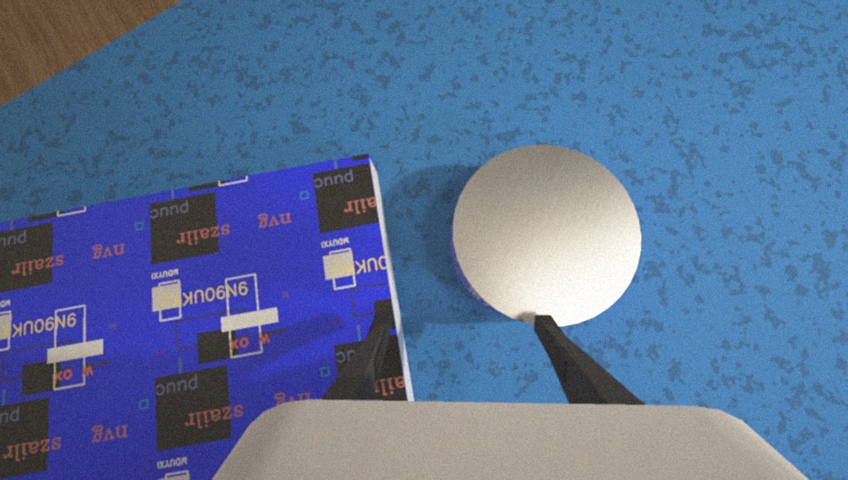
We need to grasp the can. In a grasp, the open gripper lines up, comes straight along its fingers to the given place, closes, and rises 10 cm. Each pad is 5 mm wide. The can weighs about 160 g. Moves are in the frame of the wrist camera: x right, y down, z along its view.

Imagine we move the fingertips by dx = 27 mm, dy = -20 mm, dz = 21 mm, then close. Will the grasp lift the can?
No

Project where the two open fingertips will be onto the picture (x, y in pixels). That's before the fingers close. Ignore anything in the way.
[450, 270] and [573, 270]

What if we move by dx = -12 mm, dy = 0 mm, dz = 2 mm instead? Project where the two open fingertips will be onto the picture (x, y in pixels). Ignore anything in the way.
[363, 320] and [503, 321]

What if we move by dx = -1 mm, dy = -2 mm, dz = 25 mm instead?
[393, 305] and [513, 306]

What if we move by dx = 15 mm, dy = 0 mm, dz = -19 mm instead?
[425, 334] and [591, 335]

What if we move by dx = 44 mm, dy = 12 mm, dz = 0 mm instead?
[495, 349] and [639, 350]

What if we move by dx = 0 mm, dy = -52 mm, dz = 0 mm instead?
[391, 200] and [533, 198]
